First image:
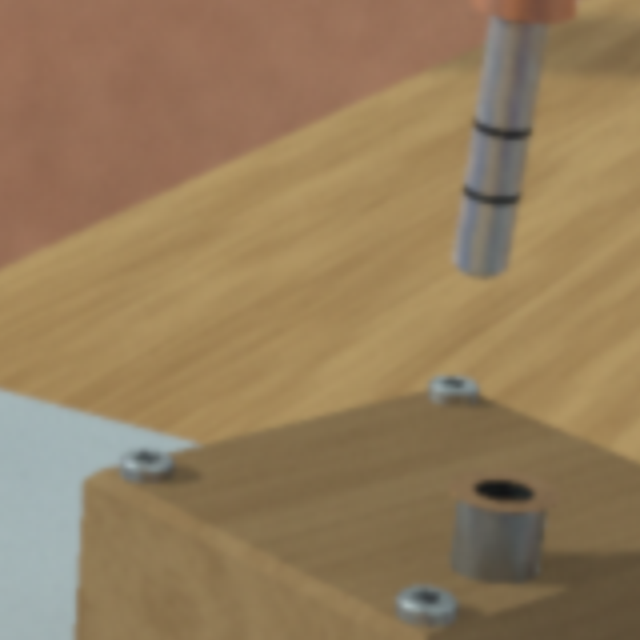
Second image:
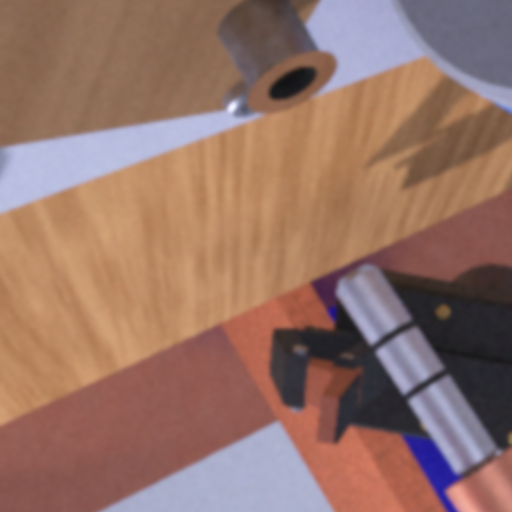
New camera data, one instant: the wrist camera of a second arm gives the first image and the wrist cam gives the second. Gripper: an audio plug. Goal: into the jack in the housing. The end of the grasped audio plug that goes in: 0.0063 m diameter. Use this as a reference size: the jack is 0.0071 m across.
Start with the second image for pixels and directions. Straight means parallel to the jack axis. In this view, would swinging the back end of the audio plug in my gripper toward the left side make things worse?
No

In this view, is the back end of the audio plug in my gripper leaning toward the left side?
No

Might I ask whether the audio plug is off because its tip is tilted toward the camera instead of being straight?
Yes

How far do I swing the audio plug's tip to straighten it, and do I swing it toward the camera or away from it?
4.8°, away from the camera

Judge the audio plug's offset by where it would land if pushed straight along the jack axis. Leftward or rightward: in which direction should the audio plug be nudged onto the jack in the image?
Rightward

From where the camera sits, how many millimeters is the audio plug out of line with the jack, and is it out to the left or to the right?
5.9 mm, to the left

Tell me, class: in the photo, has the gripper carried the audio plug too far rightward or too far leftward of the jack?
It has carried it too far leftward.
